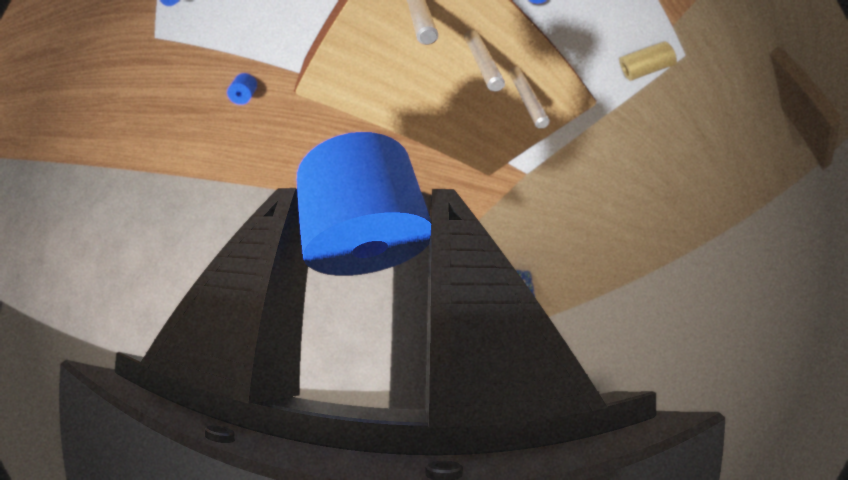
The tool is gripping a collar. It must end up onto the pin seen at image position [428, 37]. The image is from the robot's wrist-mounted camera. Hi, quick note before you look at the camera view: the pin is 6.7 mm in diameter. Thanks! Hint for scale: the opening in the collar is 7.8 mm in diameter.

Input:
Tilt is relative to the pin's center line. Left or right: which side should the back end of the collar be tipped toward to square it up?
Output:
Left

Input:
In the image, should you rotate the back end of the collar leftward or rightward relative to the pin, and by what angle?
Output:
Leftward, 9°

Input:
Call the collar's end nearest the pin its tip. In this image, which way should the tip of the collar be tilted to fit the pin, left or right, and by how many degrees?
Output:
Right, 9 degrees

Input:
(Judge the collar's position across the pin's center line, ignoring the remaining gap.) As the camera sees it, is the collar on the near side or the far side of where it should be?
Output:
the far side

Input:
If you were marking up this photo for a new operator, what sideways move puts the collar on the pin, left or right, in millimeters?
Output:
Right, 23 mm

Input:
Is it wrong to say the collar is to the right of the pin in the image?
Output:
Yes
